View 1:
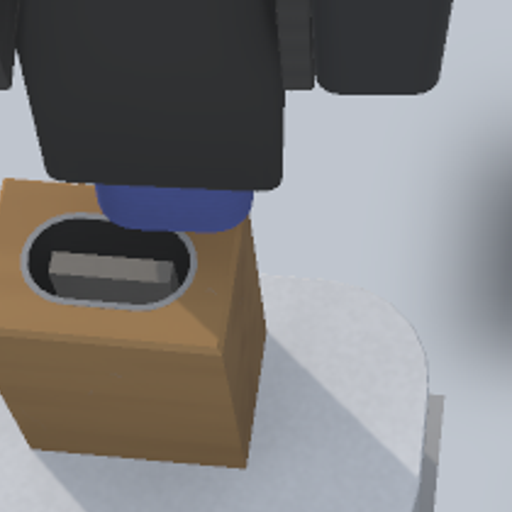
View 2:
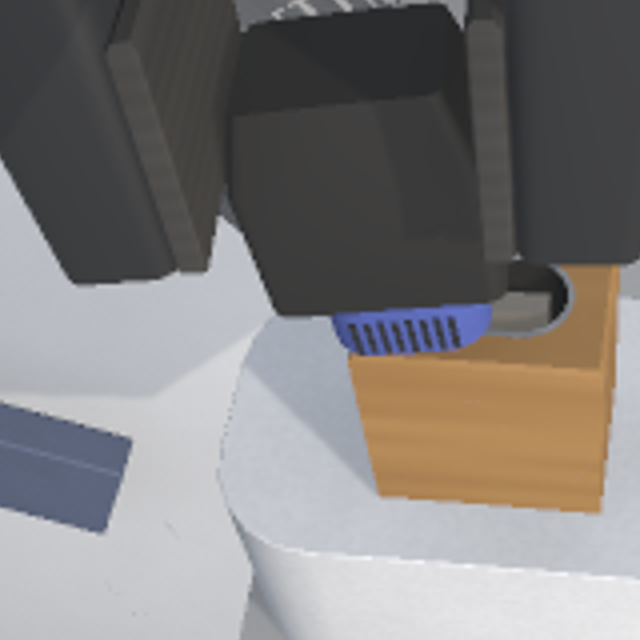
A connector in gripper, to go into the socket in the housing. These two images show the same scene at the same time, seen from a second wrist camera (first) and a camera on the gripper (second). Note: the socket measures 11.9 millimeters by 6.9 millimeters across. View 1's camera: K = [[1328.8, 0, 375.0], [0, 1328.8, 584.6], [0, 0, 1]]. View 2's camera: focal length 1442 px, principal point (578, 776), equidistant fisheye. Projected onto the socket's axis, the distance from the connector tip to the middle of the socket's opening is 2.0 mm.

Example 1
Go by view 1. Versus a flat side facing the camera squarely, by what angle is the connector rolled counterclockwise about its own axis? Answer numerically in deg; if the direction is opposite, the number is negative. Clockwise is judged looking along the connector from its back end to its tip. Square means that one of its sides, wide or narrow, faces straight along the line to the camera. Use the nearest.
-8

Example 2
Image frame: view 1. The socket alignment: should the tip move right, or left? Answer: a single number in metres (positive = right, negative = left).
-0.0059

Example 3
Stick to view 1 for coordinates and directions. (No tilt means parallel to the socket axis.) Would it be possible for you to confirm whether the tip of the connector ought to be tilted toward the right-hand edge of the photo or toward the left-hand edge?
It ought to be tilted toward the right-hand edge.

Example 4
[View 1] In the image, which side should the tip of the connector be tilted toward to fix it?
Right

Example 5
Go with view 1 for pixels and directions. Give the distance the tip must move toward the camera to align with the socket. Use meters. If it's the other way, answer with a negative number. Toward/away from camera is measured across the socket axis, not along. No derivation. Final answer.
0.0025

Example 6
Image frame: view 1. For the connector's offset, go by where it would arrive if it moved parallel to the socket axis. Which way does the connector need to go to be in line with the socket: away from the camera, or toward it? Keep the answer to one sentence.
It needs to go toward the camera.

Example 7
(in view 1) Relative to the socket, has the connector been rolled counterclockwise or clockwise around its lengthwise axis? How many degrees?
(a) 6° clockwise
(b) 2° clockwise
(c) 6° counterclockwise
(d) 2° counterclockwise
c

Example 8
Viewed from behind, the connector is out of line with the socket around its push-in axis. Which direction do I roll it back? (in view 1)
Clockwise

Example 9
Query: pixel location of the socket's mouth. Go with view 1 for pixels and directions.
(108, 261)

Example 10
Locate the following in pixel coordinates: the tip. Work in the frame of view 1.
(175, 197)

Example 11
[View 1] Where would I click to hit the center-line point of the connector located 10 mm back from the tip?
(165, 101)

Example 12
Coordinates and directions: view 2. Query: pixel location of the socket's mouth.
(487, 293)

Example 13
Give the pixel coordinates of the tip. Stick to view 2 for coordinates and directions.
(413, 320)

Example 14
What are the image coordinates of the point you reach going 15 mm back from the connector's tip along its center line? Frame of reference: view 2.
(372, 178)

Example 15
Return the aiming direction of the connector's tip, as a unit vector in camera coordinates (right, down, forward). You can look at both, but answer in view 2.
[0.08, 0.33, 0.94]

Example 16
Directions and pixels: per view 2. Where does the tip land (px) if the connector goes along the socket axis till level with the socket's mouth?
(416, 337)

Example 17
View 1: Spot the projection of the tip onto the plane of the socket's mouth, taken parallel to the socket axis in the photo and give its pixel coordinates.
(179, 214)
